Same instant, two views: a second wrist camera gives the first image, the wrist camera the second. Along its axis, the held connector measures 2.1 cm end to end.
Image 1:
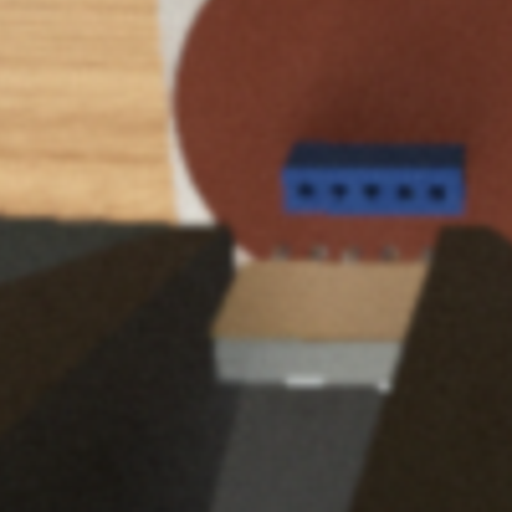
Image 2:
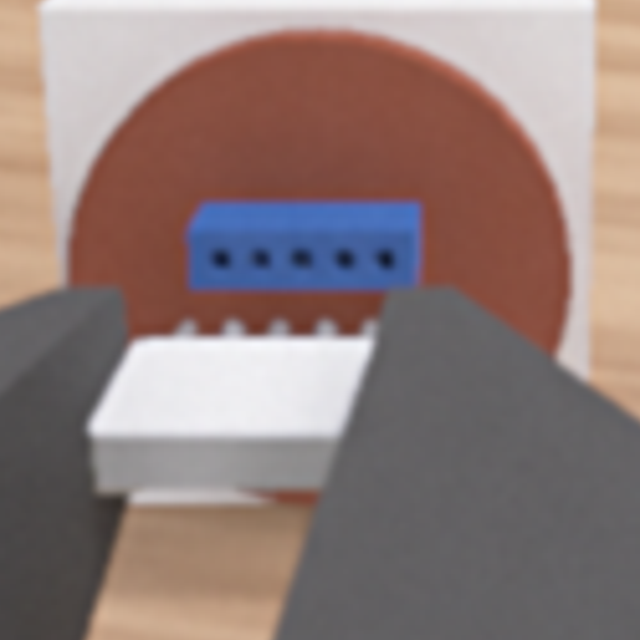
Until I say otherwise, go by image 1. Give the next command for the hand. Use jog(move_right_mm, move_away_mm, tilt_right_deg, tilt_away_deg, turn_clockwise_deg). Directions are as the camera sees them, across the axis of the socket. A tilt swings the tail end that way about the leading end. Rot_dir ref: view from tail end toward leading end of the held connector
jog(0.1, 0.1, 0, 0, 0)
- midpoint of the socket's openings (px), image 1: [372, 191]
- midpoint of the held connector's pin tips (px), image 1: [353, 251]
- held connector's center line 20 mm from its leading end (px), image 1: [323, 357]
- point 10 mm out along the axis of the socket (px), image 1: [360, 232]
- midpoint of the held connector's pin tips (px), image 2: [279, 330]
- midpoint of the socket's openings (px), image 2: [302, 260]
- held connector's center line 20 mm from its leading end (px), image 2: [238, 455]
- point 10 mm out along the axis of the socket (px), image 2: [286, 305]
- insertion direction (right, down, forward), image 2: [-0.02, -0.25, 0.97]
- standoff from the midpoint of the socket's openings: 14.5 mm
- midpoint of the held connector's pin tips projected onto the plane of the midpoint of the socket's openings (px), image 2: [303, 262]
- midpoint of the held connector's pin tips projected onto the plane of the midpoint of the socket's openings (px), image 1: [371, 190]
